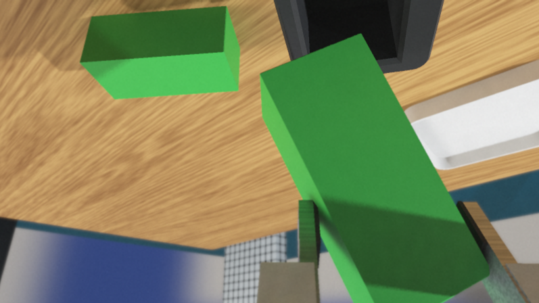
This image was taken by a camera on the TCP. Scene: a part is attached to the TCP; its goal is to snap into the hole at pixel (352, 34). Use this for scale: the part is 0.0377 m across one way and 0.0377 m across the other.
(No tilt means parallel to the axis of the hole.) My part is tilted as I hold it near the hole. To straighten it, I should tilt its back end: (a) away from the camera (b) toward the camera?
b

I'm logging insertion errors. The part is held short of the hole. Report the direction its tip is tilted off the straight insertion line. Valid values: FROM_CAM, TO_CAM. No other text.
TO_CAM

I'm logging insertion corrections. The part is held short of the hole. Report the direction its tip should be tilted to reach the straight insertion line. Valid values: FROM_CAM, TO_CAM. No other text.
FROM_CAM

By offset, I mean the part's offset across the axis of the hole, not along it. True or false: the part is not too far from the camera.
True

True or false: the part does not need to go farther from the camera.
False

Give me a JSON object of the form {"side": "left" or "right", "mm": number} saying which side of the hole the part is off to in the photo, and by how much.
{"side": "left", "mm": 20.1}

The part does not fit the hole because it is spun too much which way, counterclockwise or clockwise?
clockwise

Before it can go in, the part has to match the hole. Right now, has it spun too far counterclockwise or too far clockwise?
clockwise

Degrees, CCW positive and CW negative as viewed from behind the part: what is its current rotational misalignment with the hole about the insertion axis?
-12°

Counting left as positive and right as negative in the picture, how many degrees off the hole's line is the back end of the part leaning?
-22°
